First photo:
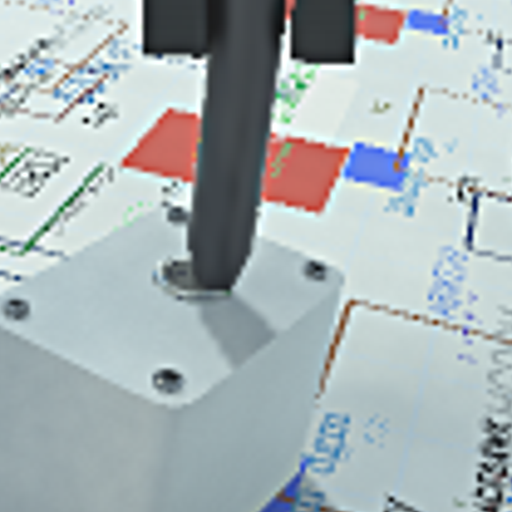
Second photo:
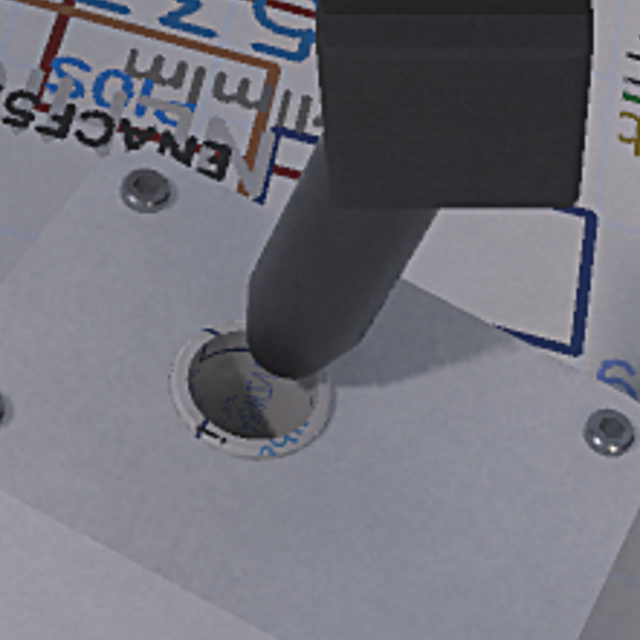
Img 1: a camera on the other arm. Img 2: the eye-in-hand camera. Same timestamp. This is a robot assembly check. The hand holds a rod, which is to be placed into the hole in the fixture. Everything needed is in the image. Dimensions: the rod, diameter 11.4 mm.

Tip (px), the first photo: (215, 277)
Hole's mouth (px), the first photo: (195, 276)
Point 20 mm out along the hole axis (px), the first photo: (211, 171)
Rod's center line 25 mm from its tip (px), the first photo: (232, 150)
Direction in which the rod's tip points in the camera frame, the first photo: [0.00, 0.84, 0.54]
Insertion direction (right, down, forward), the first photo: [-0.04, 0.89, 0.45]
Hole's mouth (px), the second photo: (253, 384)
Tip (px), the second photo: (286, 344)
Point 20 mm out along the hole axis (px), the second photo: (296, 249)
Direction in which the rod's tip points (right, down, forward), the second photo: [-0.35, 0.57, 0.74]
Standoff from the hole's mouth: 2 mm
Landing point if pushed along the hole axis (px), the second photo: (282, 355)
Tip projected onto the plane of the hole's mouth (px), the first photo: (213, 286)
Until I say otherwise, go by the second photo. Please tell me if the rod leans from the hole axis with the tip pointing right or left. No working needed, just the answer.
Left
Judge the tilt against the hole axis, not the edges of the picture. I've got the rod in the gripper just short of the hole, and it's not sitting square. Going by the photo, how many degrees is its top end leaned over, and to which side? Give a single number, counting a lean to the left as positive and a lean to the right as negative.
-6°
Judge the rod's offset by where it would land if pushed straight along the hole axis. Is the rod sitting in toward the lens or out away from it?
out
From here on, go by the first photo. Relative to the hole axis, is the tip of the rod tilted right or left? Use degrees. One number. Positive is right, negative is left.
1
